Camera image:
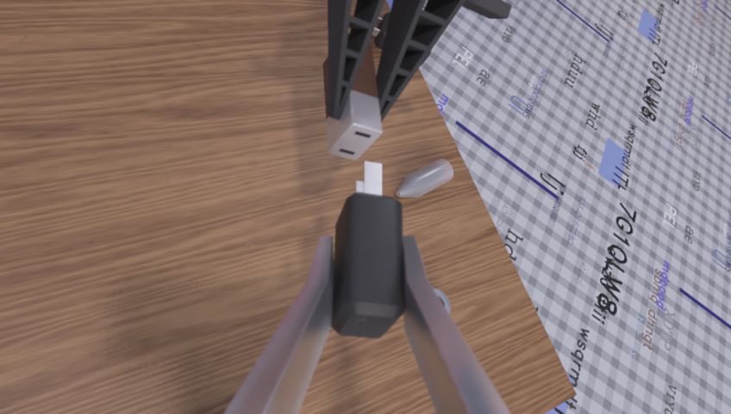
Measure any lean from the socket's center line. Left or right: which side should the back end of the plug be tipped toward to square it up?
Right
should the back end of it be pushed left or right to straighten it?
right
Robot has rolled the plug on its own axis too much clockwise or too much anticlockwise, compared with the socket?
anticlockwise
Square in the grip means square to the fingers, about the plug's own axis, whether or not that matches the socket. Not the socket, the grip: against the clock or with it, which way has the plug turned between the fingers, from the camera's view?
with
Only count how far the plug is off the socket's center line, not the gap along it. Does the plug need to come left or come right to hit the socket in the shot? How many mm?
Left, 4.1 mm
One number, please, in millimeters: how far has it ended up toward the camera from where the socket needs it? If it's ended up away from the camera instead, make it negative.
+7.4 mm
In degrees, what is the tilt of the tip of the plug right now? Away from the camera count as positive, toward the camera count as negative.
+3.5°
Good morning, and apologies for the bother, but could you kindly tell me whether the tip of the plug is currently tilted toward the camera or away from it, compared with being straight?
Away
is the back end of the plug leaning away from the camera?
no
